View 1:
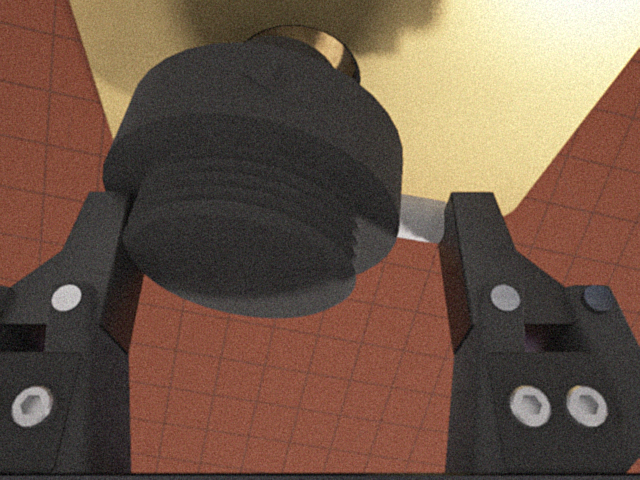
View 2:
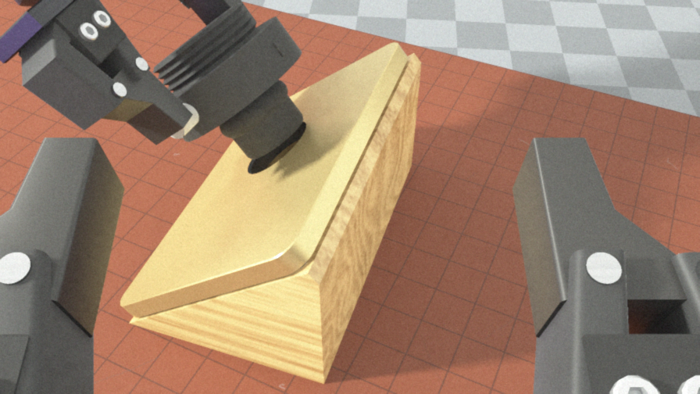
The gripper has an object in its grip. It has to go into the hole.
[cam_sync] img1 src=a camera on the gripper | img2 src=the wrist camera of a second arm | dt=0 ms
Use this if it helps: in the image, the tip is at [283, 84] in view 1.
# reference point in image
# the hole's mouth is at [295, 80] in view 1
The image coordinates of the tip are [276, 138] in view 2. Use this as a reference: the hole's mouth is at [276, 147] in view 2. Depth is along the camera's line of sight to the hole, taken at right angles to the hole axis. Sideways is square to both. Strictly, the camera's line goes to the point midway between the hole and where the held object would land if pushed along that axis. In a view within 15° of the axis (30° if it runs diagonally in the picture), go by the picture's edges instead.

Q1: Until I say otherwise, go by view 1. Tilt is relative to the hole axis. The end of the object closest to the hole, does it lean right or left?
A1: It leans right.
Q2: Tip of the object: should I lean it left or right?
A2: Left.
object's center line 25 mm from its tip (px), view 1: [264, 167]
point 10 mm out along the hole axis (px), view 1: [293, 111]
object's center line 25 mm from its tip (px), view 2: [238, 89]
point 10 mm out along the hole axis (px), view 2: [260, 129]
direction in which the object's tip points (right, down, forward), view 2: [0.57, 0.75, 0.34]
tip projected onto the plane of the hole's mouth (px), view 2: [280, 142]
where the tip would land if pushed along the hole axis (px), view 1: [283, 77]
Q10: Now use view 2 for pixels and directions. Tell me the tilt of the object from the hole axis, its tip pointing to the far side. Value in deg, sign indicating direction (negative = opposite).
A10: -4.3
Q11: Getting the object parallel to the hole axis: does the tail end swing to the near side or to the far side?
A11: near side
